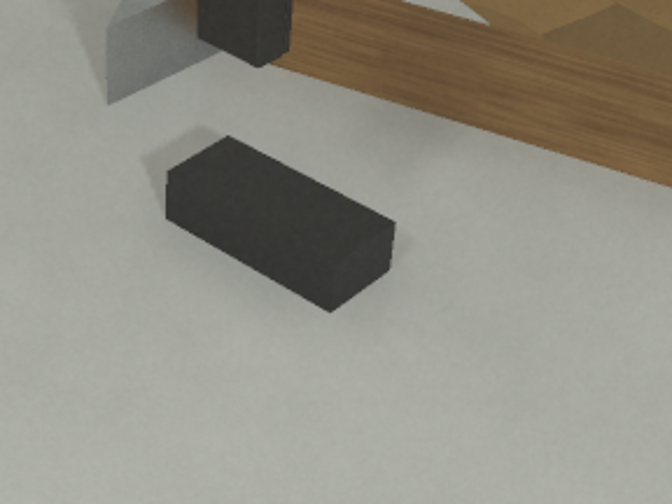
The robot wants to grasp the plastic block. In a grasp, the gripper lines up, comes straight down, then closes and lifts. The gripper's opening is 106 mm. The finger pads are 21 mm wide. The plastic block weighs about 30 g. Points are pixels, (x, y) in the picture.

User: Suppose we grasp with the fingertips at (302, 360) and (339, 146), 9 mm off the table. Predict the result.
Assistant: It's held firmly, and lifts cleanly.
